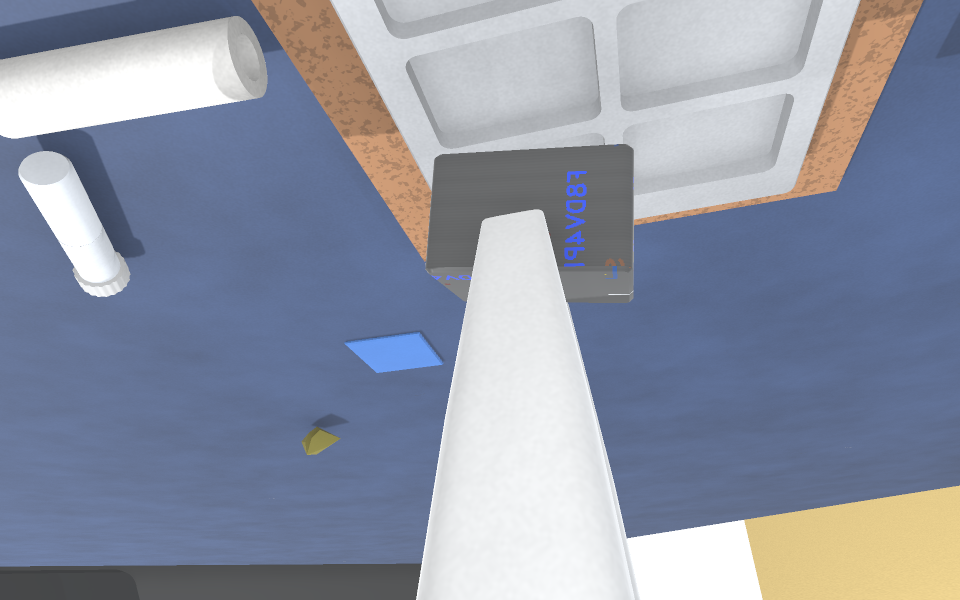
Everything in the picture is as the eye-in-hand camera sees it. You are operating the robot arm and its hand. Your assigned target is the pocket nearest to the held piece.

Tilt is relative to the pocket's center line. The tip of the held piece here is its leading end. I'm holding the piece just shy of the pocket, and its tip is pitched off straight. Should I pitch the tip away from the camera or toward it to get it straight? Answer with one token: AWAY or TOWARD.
AWAY
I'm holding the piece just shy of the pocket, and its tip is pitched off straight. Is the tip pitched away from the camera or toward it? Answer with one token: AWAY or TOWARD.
TOWARD
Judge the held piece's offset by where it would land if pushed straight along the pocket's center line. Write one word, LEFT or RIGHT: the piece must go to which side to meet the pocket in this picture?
LEFT
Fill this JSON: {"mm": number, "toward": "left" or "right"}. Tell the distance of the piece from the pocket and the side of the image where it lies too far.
{"mm": 4.2, "toward": "right"}
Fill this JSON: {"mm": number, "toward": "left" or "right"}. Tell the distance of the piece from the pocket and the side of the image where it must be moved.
{"mm": 4.2, "toward": "left"}
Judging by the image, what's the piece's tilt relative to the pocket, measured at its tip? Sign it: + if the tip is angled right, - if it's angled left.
8.0°
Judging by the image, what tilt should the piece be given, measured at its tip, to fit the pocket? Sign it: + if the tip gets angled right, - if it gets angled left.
-8.0°
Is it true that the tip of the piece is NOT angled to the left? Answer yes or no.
yes
